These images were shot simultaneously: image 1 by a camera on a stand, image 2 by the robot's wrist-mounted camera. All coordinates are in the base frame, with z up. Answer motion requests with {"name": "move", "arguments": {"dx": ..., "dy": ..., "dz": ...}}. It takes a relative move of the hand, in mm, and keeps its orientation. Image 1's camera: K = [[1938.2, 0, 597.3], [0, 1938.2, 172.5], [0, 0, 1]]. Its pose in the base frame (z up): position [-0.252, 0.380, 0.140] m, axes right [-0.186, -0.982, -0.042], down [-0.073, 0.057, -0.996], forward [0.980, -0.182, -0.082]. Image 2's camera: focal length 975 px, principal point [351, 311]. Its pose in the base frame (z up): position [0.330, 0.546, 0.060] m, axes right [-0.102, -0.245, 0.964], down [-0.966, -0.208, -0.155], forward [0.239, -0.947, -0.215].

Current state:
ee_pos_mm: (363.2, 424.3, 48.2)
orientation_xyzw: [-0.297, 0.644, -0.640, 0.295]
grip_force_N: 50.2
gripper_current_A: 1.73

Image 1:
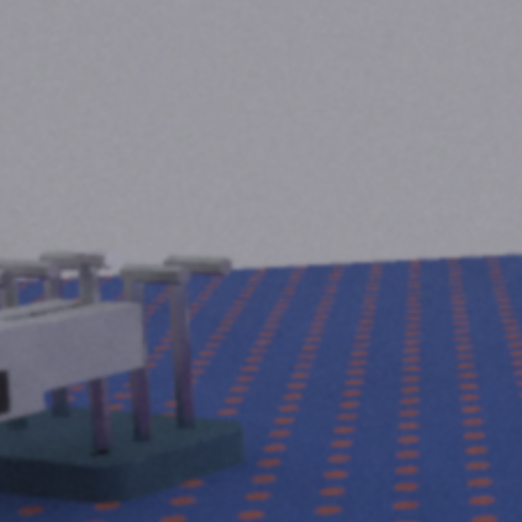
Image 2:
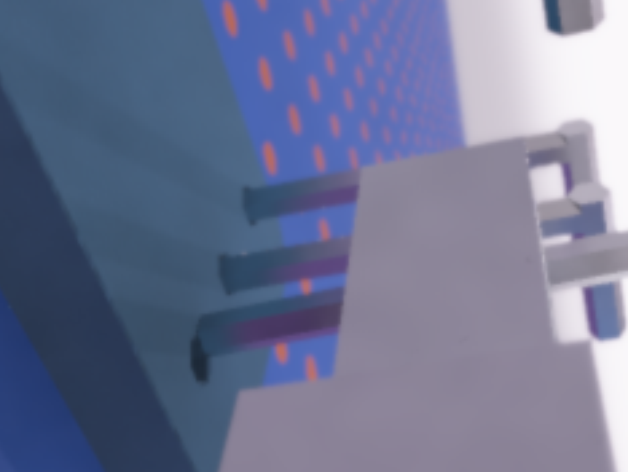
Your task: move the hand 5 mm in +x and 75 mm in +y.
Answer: {"name": "move", "arguments": {"dx": 5.0, "dy": 75.0, "dz": 0.0}}
